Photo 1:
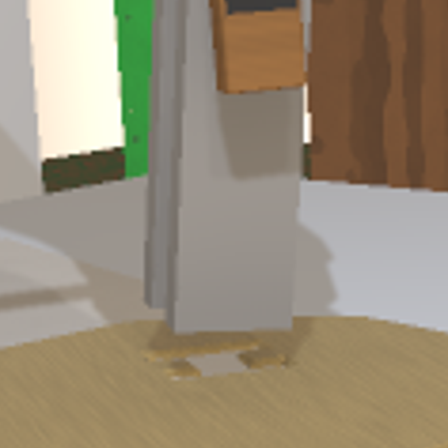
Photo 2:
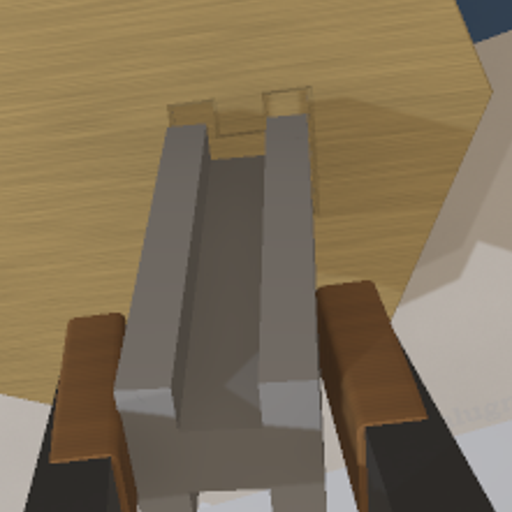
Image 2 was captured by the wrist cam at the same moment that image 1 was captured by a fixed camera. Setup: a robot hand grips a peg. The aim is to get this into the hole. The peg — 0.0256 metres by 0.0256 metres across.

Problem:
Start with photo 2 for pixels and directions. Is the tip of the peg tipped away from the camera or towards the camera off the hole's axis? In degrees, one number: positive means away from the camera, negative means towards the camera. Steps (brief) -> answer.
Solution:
Tip at [242, 183]
50 mm back along its center line: [232, 339]
If it were straight, that would be at [259, 314]
The difference has a component of 21.8 px away from the camera
At about 5.7 px/mm, that's 21.8 / 5.7 = 3.8 mm
Its tail end leans asin(3.8 / 50) = 4° that way, so its tip points towards the camera
=> -4

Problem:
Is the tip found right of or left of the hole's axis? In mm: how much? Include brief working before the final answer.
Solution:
Tip at [242, 183], hole at [245, 164]
Gap along the axis ≈ 10.1 mm
Pushed straight in, it lands at [240, 163]
Its miss has a component of 5.5 px left
Scale that way ≈ 5.08 px/mm
Offset = 5.5 / 5.08 = 1.1 mm
=> 1.1 mm left

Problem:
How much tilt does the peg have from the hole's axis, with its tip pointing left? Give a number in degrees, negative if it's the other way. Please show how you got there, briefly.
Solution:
Tip at [242, 183]
50 mm back along its center line: [232, 339]
If it were straight, that would be at [259, 314]
The difference has a component of 29.6 px left
At about 6.66 px/mm, that's 29.6 / 6.66 = 4.4 mm
Its tail end leans asin(4.4 / 50) = 5° that way, so its tip points right
=> -5

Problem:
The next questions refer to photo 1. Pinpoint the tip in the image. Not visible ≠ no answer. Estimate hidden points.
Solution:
[216, 314]

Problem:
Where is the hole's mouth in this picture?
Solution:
[218, 358]

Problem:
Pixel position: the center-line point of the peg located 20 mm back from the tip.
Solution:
[220, 223]

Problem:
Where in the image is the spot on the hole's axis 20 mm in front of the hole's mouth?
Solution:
[213, 268]

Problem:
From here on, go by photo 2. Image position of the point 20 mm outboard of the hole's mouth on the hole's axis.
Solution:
[251, 205]

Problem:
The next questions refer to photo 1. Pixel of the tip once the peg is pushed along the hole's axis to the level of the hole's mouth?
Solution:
[218, 359]

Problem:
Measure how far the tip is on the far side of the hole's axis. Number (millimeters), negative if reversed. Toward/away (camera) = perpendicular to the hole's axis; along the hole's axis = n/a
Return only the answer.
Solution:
-1.1

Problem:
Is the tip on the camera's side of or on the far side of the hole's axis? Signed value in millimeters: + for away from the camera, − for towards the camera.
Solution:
-1.1
